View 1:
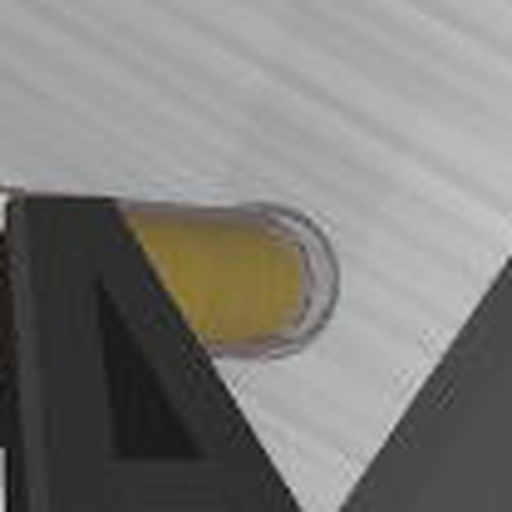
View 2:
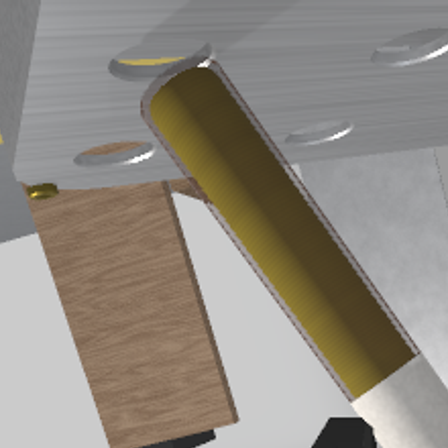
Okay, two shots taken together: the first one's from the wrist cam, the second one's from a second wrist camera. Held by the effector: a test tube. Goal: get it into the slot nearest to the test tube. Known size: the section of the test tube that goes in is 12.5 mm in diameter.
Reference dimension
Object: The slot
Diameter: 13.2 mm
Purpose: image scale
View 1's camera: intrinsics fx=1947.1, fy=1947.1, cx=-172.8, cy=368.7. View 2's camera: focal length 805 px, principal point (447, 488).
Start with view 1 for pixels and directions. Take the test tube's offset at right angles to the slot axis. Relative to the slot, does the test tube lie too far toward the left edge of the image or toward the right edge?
It lies too far toward the left edge.
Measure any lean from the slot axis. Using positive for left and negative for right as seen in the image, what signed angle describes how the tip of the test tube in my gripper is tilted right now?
-21°
